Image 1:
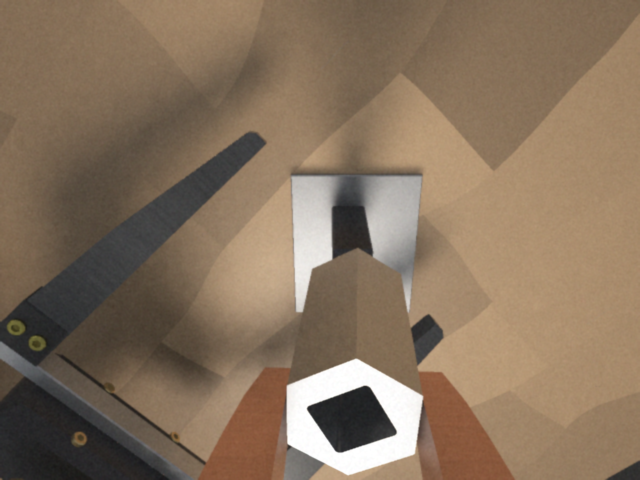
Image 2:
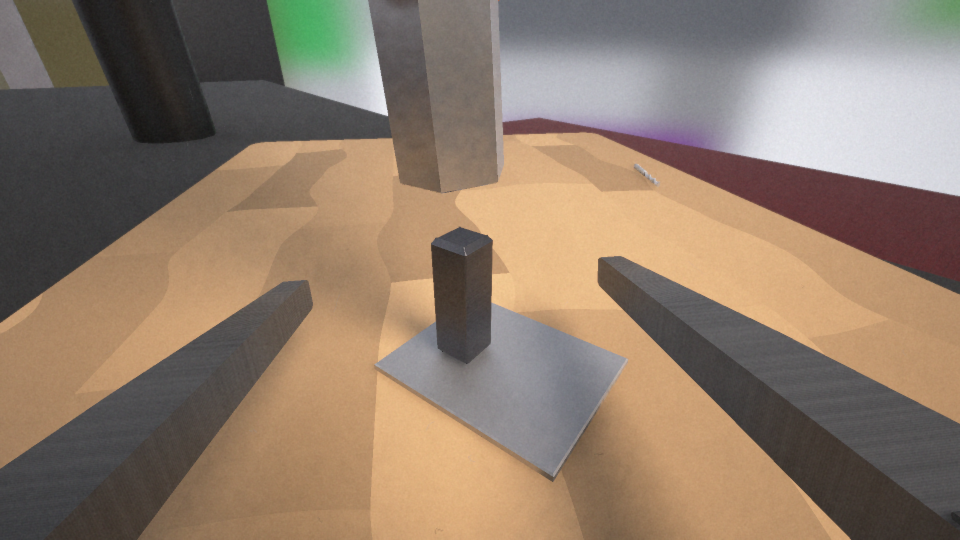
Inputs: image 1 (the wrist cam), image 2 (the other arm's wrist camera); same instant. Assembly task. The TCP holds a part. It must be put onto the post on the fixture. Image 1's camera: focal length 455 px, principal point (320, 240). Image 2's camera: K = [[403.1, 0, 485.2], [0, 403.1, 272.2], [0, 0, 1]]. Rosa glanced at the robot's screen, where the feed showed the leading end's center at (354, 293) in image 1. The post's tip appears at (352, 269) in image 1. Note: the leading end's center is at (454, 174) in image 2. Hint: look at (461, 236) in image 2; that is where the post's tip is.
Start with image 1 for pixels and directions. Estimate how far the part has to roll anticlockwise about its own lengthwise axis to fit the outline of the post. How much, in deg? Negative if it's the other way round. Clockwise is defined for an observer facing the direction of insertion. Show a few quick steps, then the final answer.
Across its leading end, its midline runs from (313, 310) to (397, 274)
Matched to the post, that would run from (307, 291) to (402, 294)
So it's rolled about 28° anticlockwise
=> -28
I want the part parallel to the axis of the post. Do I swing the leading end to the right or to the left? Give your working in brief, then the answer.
Leading end at (354, 293)
30 mm back along its center line: (353, 362)
If it were straight, that would be at (361, 366)
The difference has a component of 8.1 px to the left
At about 4.6 px/mm, that's 8.1 / 4.6 = 1.8 mm
Its rear end leans asin(1.8 / 30) = 3° that way, so its leading end points to the right
=> left
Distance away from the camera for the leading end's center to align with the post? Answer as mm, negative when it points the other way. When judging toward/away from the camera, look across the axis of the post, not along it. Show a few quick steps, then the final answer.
Image 1: leading end at (354, 293), post at (352, 269)
Image 2: leading end at (454, 174), post at (461, 236)
Let g be the gap along the axis, d the offset away from image 1's camera, and s the offset to the right in image 1
s ≈ -0.1 mm
In image 1 it looks 6.6 mm out along the axis: 0.49 g + 0.87 d = 6.6
In image 2 it looks 15.7 mm out along the axis: 0.91 g - 0.23 d + 0.34 s = 15.7
Solving: g = 16.8 mm, d = -1.9 mm
=> 1.9
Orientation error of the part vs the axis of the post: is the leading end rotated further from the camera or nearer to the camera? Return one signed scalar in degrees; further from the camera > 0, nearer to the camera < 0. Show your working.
Leading end at (354, 293)
30 mm back along its center line: (353, 362)
If it were straight, that would be at (361, 366)
The difference has a component of 4.9 px nearer to the camera
At about 3.59 px/mm, that's 4.9 / 3.59 = 1.4 mm
Its rear end leans asin(1.4 / 30) = 3° that way, so its leading end points further from the camera
=> 3
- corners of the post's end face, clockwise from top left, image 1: (336, 254), (370, 254), (368, 283), (335, 283)
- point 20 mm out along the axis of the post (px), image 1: (356, 305)
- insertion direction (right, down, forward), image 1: [0.02, -0.43, 0.90]
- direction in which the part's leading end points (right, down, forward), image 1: [0.08, -0.40, 0.91]
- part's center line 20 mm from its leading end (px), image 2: (445, 89)
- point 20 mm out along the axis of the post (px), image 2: (460, 163)
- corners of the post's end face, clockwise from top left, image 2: (434, 237), (459, 225), (488, 234), (464, 248)
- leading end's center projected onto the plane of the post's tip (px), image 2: (456, 235)
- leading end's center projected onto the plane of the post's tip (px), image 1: (351, 264)
